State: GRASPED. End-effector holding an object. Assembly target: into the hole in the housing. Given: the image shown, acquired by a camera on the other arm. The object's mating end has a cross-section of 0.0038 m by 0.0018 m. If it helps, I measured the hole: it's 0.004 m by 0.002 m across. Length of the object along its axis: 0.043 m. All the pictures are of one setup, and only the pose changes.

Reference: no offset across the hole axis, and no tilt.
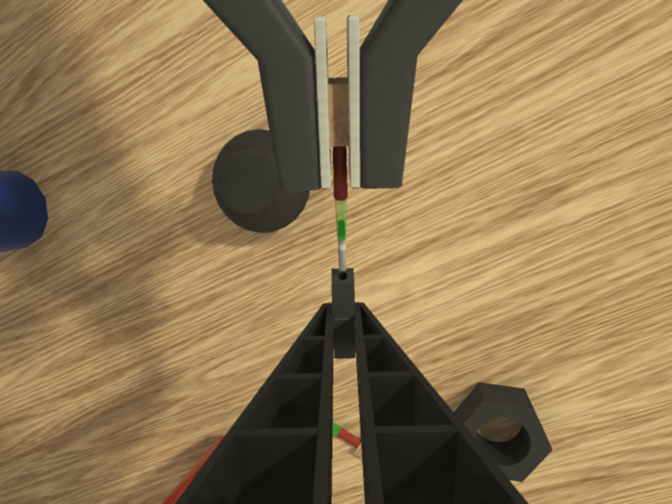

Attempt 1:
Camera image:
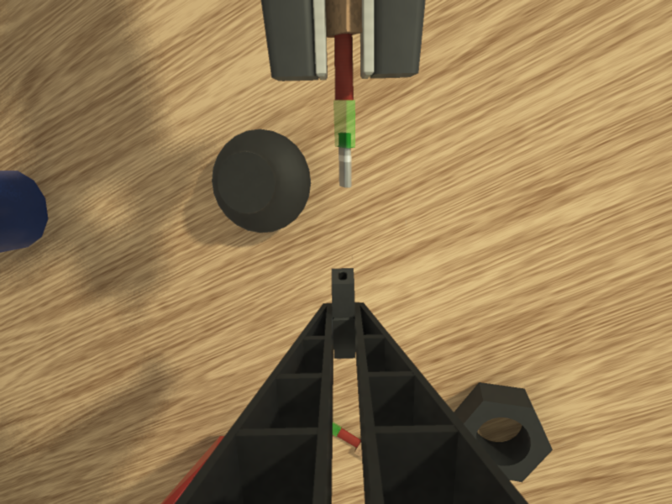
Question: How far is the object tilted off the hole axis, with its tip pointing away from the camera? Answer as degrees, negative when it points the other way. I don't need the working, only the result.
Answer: -8.9
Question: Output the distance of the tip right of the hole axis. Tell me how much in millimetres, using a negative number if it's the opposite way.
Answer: 1.1
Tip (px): (345, 186)
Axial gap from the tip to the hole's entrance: 23.0 mm

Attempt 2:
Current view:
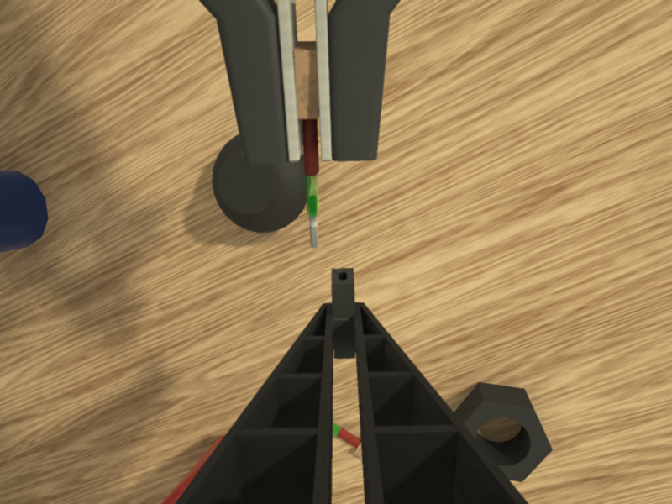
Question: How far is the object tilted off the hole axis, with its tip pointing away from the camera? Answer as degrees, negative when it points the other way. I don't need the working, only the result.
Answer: 5.6
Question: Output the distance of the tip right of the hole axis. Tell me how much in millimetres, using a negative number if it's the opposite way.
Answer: -6.5
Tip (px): (314, 244)
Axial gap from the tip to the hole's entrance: 9.6 mm
